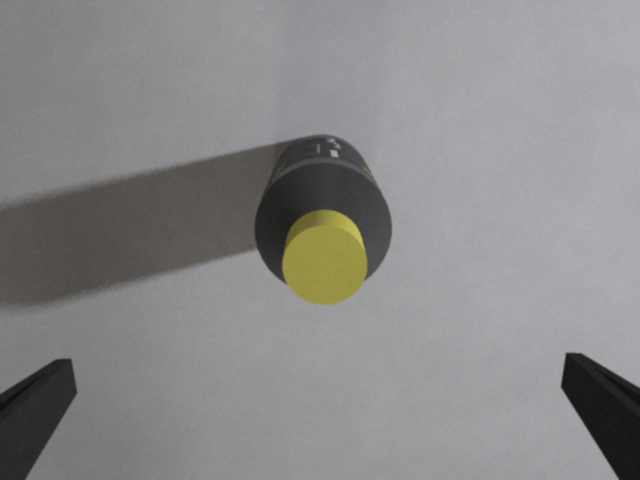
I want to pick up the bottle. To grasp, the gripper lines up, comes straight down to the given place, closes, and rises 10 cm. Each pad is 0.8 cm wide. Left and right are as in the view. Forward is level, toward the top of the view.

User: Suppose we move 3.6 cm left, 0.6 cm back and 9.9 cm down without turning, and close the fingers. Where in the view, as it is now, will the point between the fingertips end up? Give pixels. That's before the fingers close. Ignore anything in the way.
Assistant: [221, 244]

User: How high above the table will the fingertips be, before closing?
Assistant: 10.5 cm

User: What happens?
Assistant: A finger hits the bottle on the way in.
